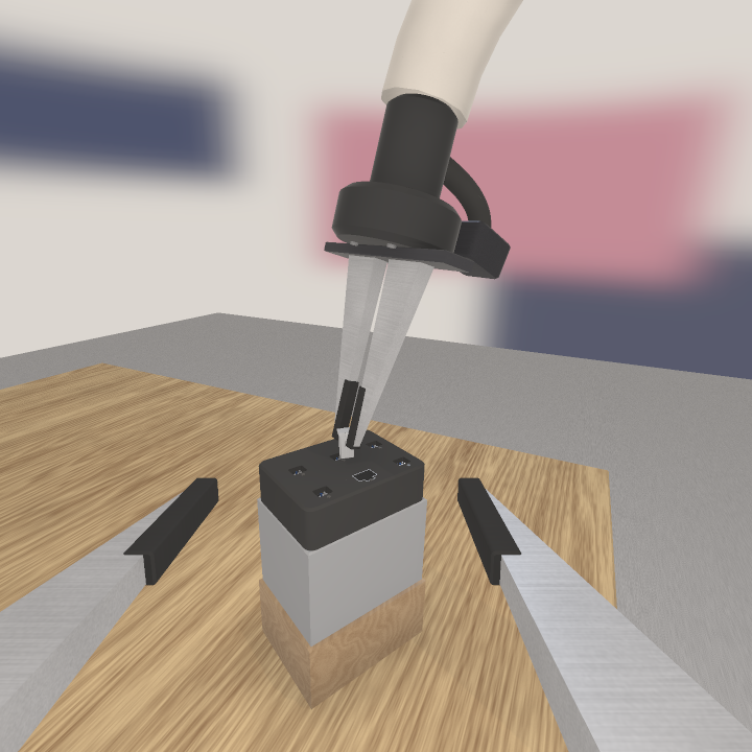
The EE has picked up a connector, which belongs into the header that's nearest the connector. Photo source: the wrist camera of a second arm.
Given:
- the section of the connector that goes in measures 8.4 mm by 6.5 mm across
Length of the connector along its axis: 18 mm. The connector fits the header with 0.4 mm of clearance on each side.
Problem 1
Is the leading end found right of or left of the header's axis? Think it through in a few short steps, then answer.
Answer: Leading end at [346, 455], header at [338, 456]
Gap along the axis ≈ 0.3 mm
Pushed straight in, it lands at [346, 456]
Its miss has a component of 8.7 px right
Scale that way ≈ 1.61 px/mm
Offset = 8.7 / 1.61 = 5.4 mm
Answer: Right
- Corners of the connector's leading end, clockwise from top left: [339, 454], [352, 452], [354, 457], [340, 459]
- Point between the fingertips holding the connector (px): [345, 442]
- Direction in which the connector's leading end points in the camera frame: [0.01, 0.95, 0.30]
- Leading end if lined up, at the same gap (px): [338, 455]
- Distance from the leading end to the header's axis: 5.4 mm
